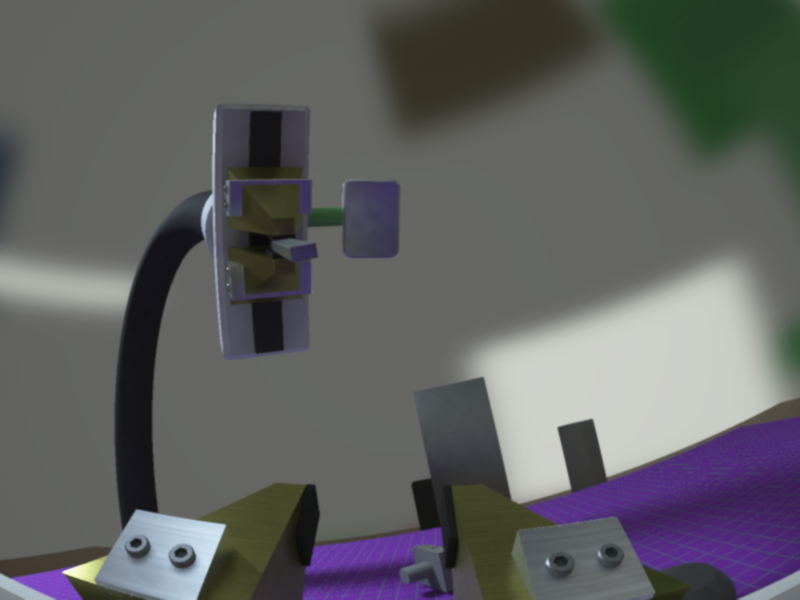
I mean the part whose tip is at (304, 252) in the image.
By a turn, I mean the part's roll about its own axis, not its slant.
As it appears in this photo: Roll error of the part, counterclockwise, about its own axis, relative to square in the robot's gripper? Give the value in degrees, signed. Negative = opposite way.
+7
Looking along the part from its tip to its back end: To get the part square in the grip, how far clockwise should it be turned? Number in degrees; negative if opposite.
+7
